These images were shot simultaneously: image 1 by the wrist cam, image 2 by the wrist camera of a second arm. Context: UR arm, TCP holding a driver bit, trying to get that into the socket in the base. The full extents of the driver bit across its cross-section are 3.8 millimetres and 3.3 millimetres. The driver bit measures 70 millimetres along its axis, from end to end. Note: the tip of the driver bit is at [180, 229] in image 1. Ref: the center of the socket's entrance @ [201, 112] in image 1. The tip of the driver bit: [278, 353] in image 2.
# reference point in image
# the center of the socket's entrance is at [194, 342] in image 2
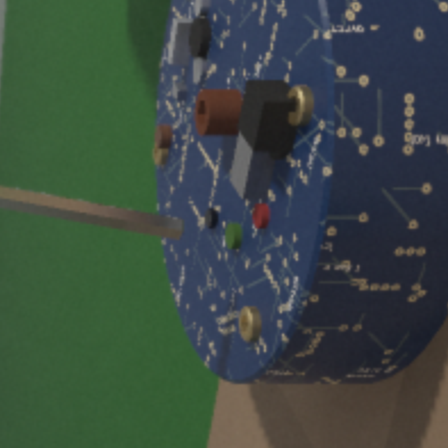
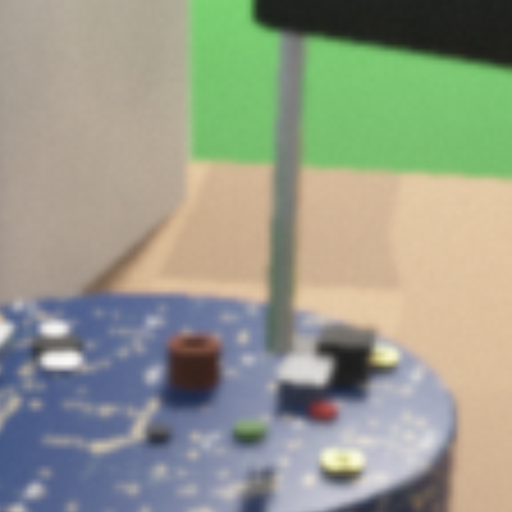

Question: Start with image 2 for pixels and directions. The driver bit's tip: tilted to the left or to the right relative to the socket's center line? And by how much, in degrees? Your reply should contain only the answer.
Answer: 1° left
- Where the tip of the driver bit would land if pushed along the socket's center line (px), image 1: [211, 229]
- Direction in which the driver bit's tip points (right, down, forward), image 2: [-0.04, 0.99, 0.17]
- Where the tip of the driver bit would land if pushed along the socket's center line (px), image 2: [277, 389]

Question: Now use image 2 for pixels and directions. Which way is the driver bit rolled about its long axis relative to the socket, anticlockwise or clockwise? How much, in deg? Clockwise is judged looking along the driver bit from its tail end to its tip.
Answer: Hard to tell from this view: somewhere between 11° clockwise and 28° anticlockwise. A closer look or another angle would help.
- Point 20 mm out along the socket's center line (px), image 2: [196, 203]

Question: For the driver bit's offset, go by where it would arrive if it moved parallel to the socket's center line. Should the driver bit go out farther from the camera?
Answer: Yes

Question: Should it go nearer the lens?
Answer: No

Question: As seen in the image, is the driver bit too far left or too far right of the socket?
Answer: Too far right

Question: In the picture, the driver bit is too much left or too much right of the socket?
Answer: Too much right
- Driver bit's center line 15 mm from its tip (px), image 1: [90, 212]

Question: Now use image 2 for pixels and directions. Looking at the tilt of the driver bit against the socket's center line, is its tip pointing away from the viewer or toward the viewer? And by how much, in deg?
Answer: 11° toward

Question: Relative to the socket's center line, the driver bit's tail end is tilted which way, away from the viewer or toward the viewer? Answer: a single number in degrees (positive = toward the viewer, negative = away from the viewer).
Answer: -11
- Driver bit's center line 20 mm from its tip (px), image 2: [286, 198]

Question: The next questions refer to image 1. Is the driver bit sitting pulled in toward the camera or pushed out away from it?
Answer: Pulled in toward the camera, 5.9 mm.

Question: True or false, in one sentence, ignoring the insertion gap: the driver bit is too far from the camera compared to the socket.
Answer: False, it is not too far from the camera.
